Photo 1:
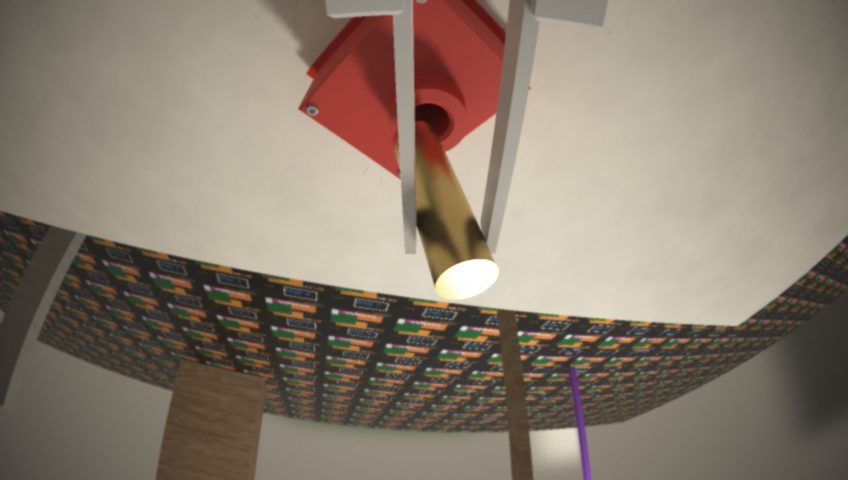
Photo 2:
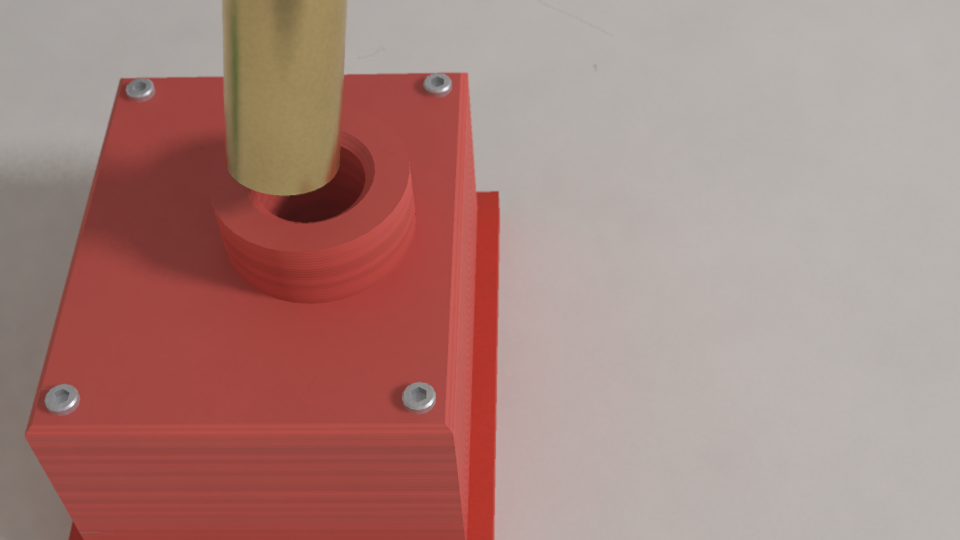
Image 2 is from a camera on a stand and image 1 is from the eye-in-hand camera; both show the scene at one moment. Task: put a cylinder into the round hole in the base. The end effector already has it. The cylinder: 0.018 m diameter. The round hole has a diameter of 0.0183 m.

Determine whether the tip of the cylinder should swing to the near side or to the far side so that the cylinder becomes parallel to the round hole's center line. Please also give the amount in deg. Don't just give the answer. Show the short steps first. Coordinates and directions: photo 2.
Tip at [282, 159]
20 mm back along its center line: [284, 53]
If it were straight, that would be at [261, 66]
The difference has a component of 11.8 px to the far side
At about 4.55 px/mm, that's 11.8 / 4.55 = 2.6 mm
Its tail end leans asin(2.6 / 20) = 7° that way, so its tip points to the near side
Final answer: Far side, 7°
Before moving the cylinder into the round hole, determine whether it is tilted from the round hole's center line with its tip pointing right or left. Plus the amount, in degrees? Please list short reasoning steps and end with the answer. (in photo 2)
Tip at [282, 159]
20 mm back along its center line: [284, 53]
If it were straight, that would be at [261, 66]
The difference has a component of 25.2 px right
At about 6.79 px/mm, that's 25.2 / 6.79 = 3.7 mm
Its tail end leans asin(3.7 / 20) = 11° that way, so its tip points left
Final answer: Left, 11°
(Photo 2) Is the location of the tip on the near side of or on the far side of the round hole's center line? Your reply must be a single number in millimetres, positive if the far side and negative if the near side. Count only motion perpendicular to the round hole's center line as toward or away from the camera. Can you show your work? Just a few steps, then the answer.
Photo 2: tip at [282, 159], round hole at [309, 174]
Photo 1: tip at [414, 140], round hole at [428, 123]
Let g be the gap along the axis, d the offset away from photo 2's camera, and s the offset to the right in photo 2
s ≈ -3.7 mm
In photo 2 it looks 3.1 mm out along the axis: 0.69 g + 0.72 d + 0.01 s = 3.1
In photo 1 it looks 6.4 mm out along the axis: 0.54 g - 0.72 d + 0.43 s = 6.4
Solving: g = 9.0 mm, d = -4.3 mm
Final answer: -4.3
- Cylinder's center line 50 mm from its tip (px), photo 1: [448, 231]
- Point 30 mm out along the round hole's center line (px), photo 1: [428, 169]
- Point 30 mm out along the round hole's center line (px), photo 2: [281, 38]
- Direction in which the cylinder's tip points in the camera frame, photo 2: [-0.11, 0.74, 0.66]
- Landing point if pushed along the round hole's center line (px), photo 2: [291, 197]
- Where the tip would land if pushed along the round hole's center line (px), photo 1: [415, 127]
